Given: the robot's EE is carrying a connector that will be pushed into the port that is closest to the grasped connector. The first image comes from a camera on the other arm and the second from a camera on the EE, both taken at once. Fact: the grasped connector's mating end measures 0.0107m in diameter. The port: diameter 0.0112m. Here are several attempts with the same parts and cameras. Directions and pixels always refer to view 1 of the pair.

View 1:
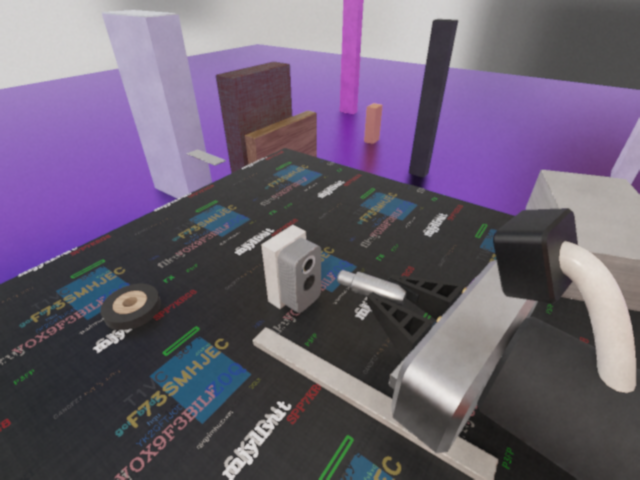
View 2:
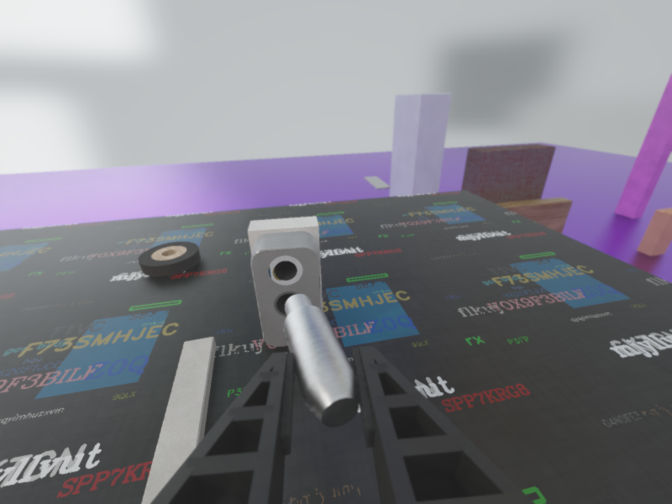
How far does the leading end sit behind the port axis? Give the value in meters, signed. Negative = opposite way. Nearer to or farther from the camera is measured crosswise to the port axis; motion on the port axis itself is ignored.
0.0029
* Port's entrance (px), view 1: (308, 264)

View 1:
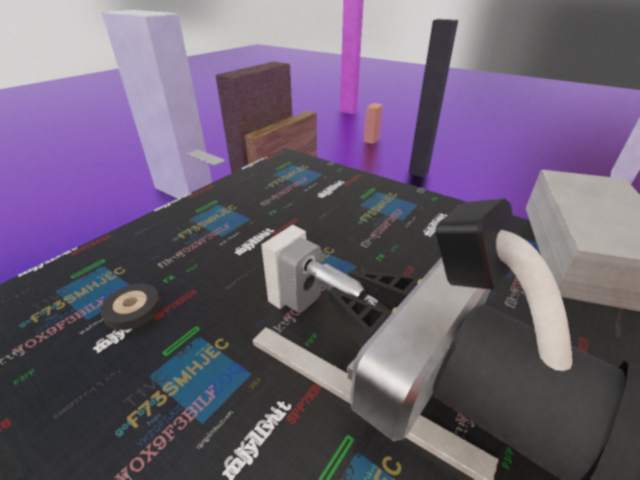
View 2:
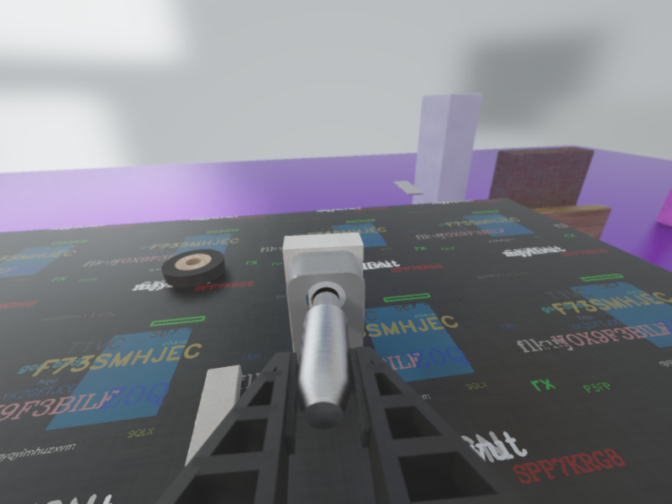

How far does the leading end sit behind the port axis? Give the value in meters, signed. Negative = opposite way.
0.0002
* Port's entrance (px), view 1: (308, 264)

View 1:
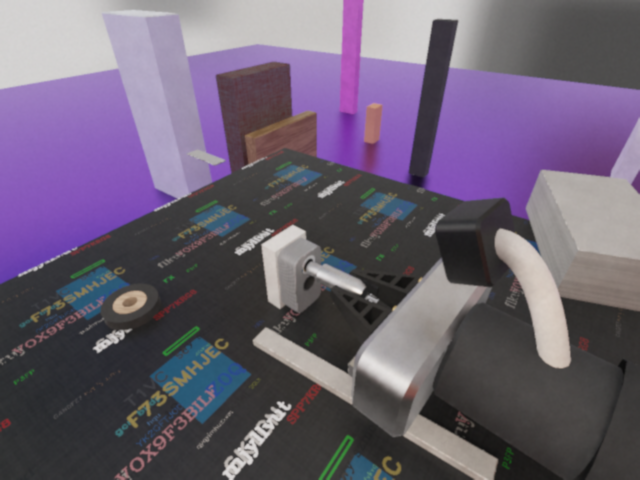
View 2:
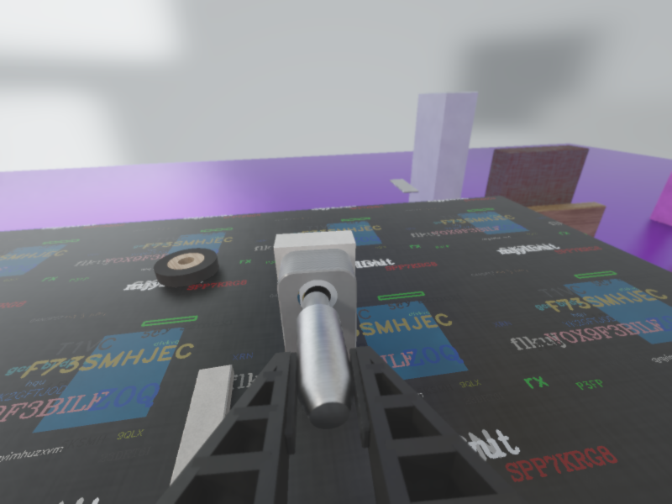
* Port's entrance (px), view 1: (308, 264)

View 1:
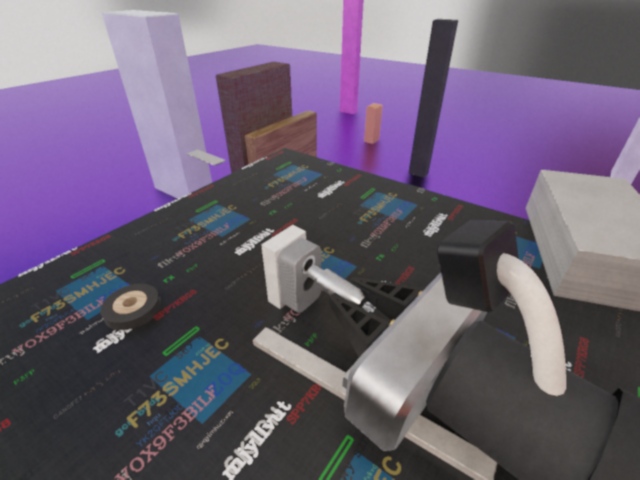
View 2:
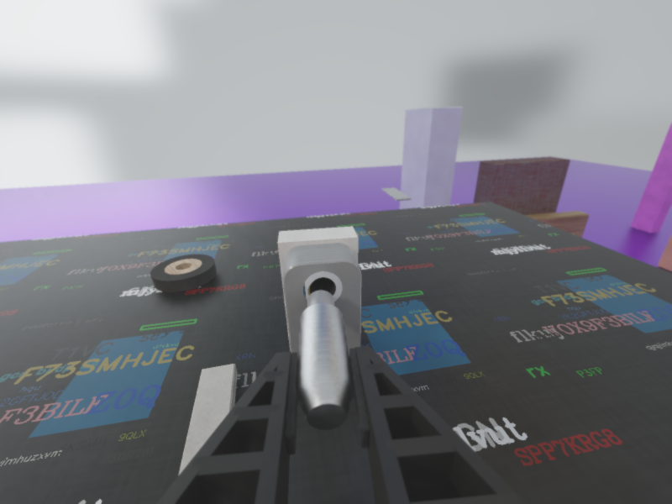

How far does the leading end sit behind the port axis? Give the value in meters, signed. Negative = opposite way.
0.0012
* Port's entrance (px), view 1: (308, 264)

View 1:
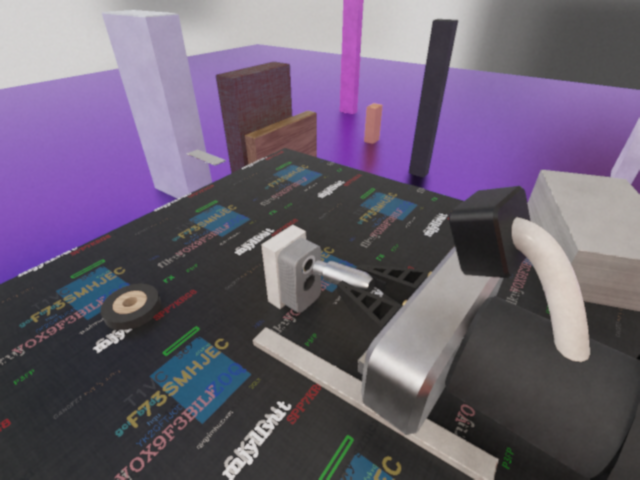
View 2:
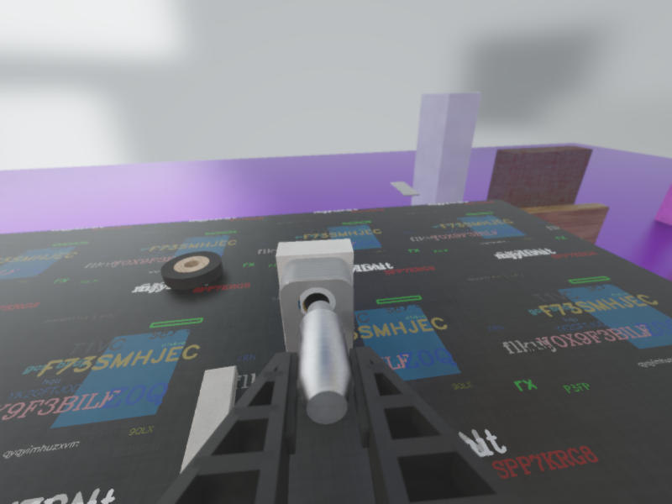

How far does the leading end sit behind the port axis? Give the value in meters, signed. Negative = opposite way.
0.0001
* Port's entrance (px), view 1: (308, 264)

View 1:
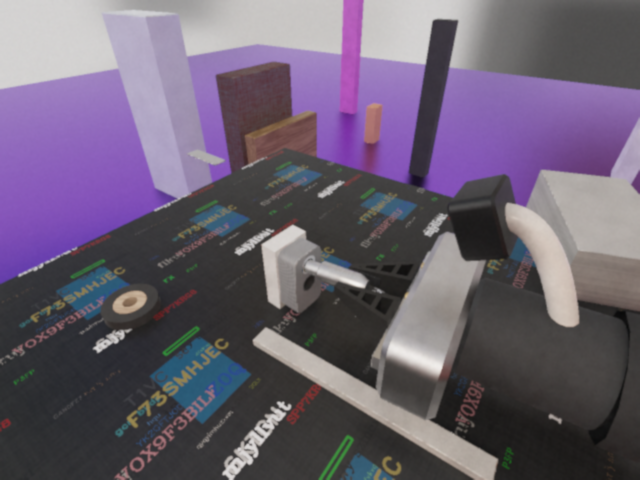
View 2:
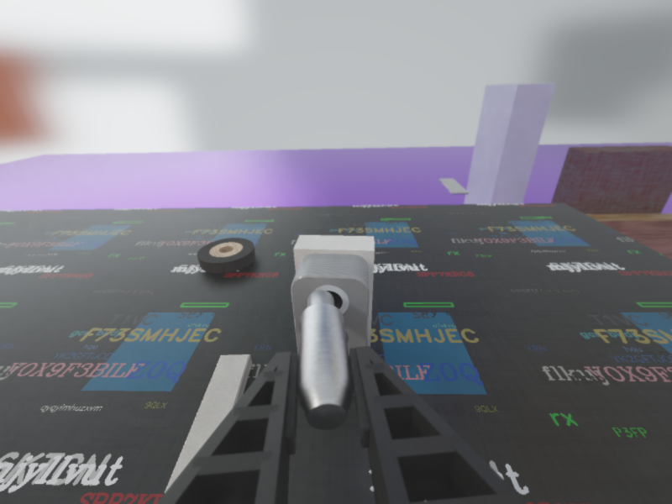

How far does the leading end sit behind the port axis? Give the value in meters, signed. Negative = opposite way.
-0.0039
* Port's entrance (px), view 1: (308, 264)
